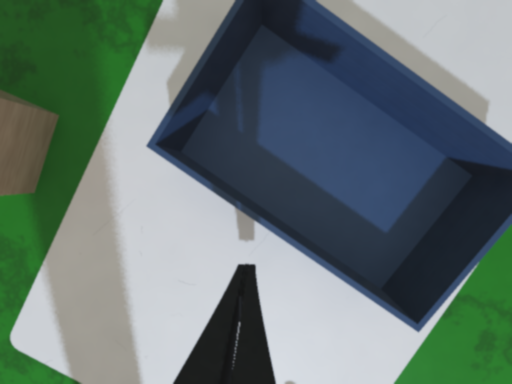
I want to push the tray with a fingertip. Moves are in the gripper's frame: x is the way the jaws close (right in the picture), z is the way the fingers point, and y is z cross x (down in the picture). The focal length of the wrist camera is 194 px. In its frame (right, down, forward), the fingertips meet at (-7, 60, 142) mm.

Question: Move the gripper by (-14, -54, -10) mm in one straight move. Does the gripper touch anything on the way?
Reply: Yes
